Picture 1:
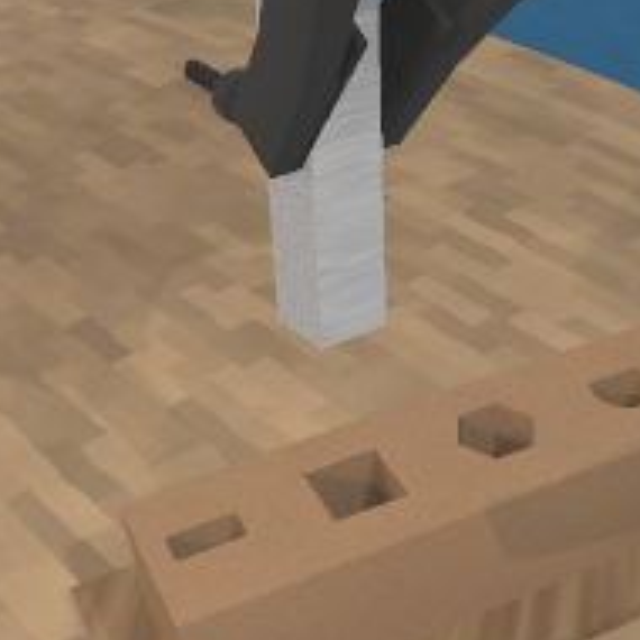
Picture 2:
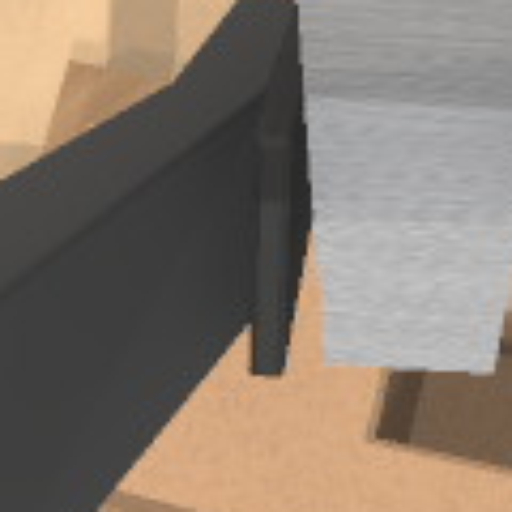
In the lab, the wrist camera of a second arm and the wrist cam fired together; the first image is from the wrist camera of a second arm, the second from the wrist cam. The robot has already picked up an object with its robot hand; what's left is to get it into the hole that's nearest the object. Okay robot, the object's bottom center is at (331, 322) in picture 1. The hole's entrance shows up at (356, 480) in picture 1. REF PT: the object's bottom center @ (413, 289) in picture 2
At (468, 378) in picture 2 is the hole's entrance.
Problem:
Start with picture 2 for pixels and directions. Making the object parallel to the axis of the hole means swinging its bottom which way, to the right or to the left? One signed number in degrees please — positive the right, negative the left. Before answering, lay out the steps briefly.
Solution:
Bottom at (413, 289)
50 mm back along its center line: (424, 80)
If it were straight, that would be at (350, 142)
The difference has a component of 71.6 px to the right
At about 13.74 px/mm, that's 71.6 / 13.74 = 5.2 mm
Its top leans asin(5.2 / 50) = 6° that way, so its bottom points to the left
=> +6
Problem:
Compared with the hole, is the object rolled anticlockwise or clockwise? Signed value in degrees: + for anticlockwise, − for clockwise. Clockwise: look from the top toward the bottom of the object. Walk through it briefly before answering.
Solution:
Across its bottom, its midline runs from (330, 284) to (496, 293)
Matched to the hole, that would run from (332, 269) to (494, 308)
So it's rolled about 11° anticlockwise
=> +11
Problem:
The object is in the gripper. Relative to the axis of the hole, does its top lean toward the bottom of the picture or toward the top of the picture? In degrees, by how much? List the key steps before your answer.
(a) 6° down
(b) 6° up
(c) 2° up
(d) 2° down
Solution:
Bottom at (413, 289)
50 mm back along its center line: (424, 80)
If it were straight, that would be at (350, 142)
The difference has a component of 63.9 px toward the top of the picture
At about 13.23 px/mm, that's 63.9 / 13.23 = 4.8 mm
Its top leans asin(4.8 / 50) = 6° that way, so its bottom points toward the bottom of the picture
=> b
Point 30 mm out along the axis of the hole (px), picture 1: (347, 376)
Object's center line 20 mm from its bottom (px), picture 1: (327, 232)
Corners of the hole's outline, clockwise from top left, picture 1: (304, 470), (374, 445), (409, 491), (336, 518)
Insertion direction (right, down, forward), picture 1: [0.04, 0.66, 0.75]
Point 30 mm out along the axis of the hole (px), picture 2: (447, 326)
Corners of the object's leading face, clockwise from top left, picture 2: (335, 206), (499, 215), (493, 373), (324, 364)
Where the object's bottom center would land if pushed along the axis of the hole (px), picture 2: (449, 371)
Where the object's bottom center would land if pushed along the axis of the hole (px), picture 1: (346, 483)
